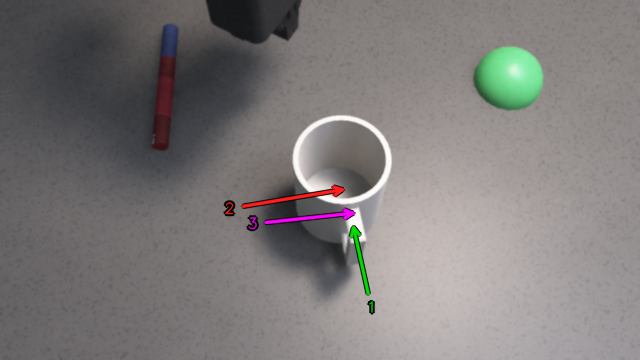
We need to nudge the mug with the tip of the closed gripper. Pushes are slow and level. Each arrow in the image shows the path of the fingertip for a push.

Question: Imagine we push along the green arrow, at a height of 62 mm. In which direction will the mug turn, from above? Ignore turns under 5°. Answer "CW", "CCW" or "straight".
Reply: straight

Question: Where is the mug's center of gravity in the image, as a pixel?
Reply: (340, 192)
